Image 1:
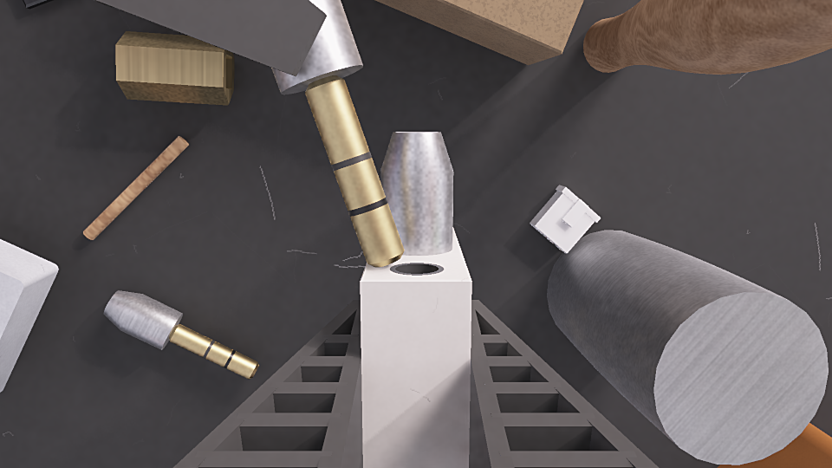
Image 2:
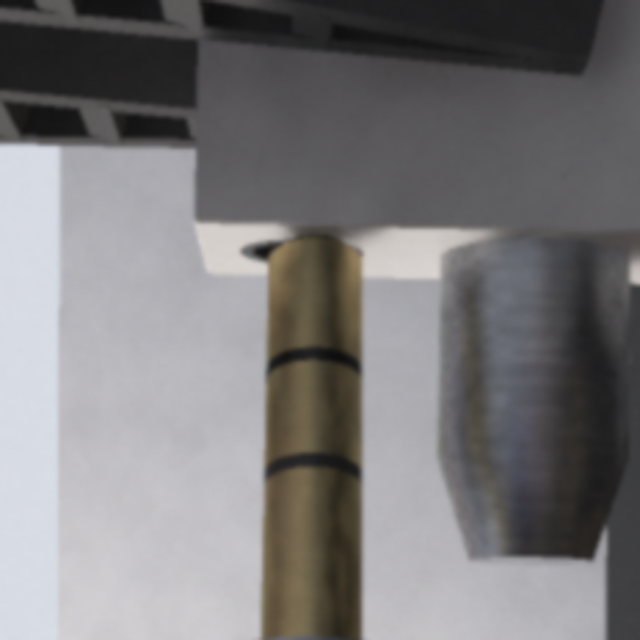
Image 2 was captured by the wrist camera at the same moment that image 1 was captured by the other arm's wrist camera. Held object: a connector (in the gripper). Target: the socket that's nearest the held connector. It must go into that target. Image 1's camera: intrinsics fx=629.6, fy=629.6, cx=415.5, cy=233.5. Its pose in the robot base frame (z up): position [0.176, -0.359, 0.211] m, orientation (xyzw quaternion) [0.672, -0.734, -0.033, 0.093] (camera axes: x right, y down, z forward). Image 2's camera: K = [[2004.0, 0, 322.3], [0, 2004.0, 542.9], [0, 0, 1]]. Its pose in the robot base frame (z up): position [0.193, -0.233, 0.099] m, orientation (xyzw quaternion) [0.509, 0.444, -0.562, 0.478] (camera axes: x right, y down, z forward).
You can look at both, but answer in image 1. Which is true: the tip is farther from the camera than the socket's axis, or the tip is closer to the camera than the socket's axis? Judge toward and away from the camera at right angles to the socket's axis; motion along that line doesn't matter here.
Farther

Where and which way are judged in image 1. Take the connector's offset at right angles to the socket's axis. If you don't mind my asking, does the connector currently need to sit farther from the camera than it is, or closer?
closer

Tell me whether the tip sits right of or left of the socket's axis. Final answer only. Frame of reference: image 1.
Left

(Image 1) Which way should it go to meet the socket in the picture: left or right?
Right

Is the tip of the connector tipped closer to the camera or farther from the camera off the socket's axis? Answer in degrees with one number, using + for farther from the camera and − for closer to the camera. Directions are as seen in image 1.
-1

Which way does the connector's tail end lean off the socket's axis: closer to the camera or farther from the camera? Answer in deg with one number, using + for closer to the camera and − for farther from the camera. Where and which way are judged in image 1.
-1

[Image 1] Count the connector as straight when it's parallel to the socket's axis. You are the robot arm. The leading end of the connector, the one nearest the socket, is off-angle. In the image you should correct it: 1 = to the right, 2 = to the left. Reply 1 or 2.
2
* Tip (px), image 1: [387, 262]
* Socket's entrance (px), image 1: [416, 268]
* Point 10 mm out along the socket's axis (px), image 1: [417, 206]
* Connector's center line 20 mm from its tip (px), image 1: [344, 142]
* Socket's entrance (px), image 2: [302, 252]
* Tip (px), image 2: [315, 251]
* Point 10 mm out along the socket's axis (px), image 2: [298, 395]
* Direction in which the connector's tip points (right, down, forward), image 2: [0.01, -0.92, 0.39]
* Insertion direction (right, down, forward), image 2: [0.02, -1.00, 0.07]
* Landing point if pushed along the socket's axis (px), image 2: [315, 238]
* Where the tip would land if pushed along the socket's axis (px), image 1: [387, 267]
